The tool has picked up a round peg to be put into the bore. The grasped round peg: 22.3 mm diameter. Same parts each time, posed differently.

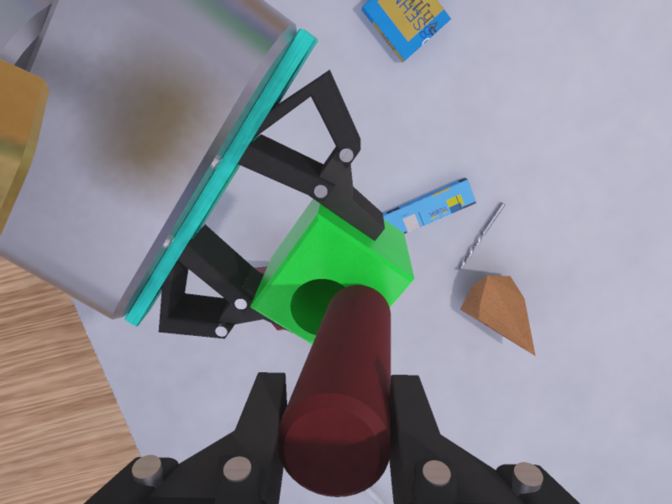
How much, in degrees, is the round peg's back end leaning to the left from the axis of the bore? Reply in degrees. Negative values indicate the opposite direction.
4

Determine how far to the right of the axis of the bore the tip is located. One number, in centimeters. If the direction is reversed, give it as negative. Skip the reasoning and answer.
1.29

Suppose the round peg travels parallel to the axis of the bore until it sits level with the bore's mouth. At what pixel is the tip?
(359, 310)

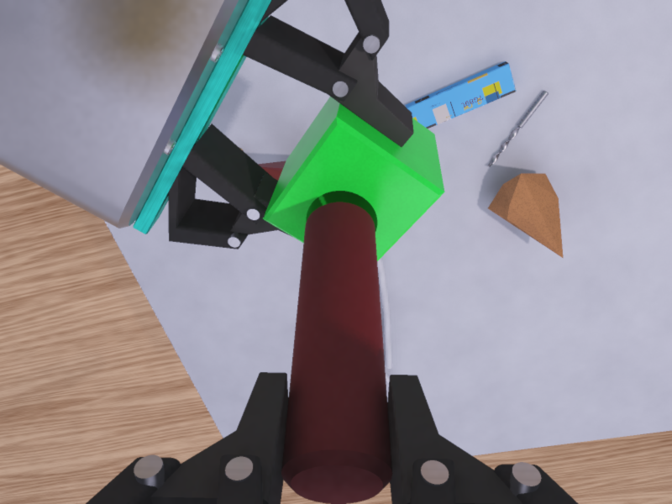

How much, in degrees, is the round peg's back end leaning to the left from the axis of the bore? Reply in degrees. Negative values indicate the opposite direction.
-5

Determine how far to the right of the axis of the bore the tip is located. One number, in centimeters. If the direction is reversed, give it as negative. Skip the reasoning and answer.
-0.03

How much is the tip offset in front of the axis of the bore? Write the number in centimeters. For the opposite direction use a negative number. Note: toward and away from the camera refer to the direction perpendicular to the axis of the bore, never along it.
0.00

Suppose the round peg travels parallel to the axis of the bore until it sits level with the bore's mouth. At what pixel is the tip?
(340, 222)

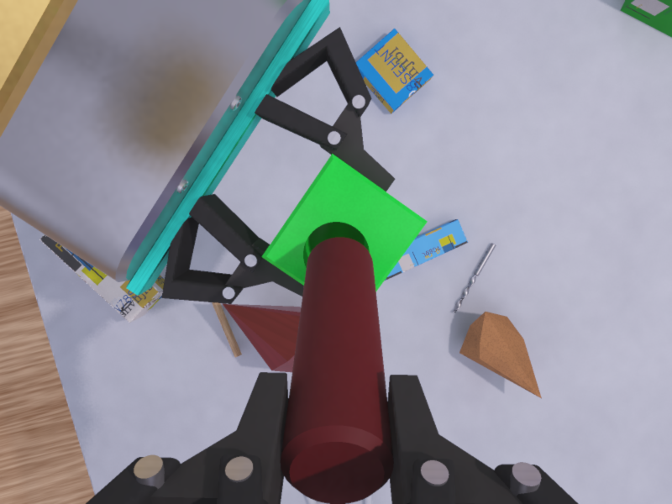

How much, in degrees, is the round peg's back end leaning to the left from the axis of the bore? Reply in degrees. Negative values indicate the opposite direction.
0

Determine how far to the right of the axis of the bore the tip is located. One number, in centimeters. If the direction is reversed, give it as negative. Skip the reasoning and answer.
0.13

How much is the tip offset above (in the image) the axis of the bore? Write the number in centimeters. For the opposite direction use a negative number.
-0.20

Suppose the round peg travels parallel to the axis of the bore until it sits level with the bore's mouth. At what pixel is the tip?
(340, 260)

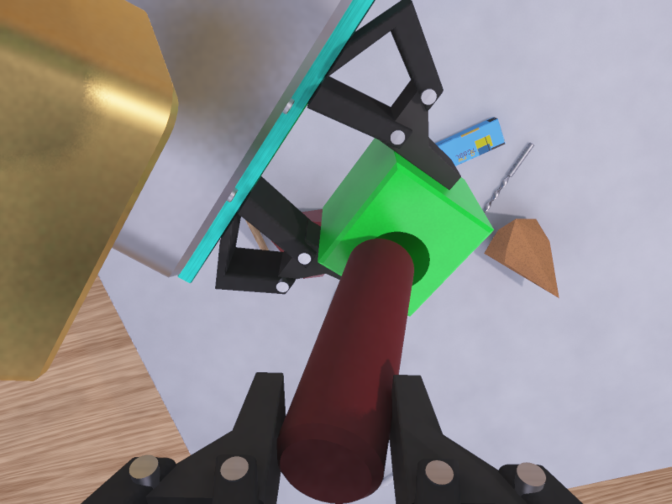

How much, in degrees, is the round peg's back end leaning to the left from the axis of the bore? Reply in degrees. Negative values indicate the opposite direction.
11

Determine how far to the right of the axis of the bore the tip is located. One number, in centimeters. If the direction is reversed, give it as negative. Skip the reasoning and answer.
-0.49

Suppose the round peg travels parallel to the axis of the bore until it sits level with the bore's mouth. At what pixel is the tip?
(380, 262)

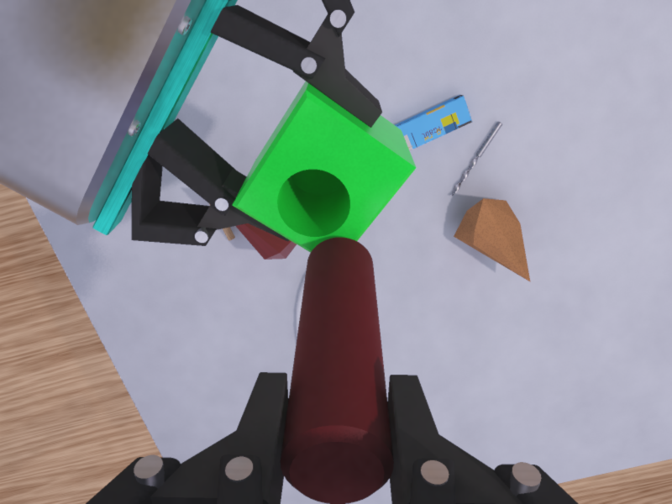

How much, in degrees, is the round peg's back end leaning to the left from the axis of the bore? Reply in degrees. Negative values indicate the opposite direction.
0

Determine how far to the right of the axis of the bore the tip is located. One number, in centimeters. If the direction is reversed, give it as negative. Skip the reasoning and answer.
0.99

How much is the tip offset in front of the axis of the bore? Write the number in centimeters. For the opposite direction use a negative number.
-2.10

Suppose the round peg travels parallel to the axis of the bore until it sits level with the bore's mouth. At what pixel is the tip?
(340, 263)

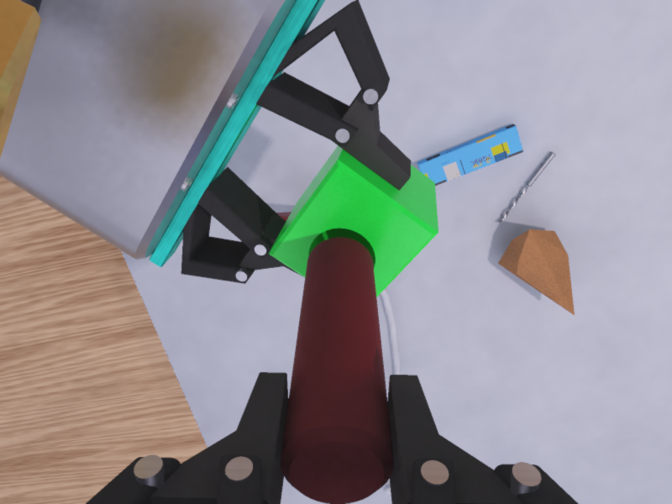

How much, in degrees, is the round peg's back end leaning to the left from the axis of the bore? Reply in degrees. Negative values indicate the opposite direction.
-7

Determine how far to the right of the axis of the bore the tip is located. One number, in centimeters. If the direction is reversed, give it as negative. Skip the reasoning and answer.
-0.01

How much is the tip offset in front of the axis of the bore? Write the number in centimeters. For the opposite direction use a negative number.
-0.01

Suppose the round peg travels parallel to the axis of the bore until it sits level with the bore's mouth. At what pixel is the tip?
(341, 258)

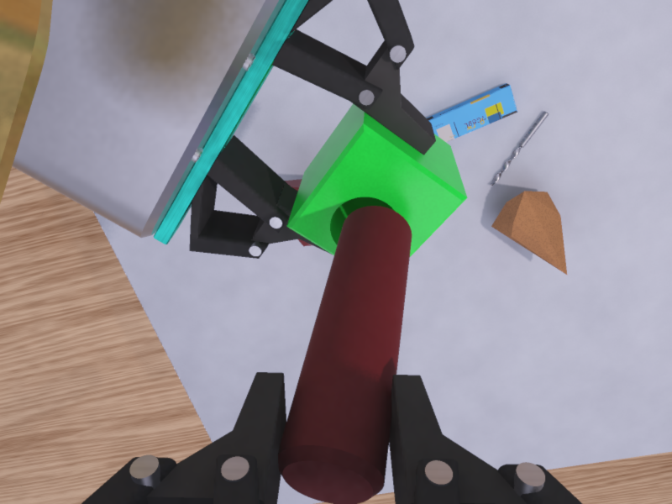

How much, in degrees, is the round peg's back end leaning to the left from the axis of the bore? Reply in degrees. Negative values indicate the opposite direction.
6

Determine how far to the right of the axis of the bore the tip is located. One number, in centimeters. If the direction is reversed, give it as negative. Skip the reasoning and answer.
0.40

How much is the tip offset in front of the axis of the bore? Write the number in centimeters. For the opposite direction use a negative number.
0.17

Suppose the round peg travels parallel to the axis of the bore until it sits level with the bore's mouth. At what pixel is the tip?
(377, 224)
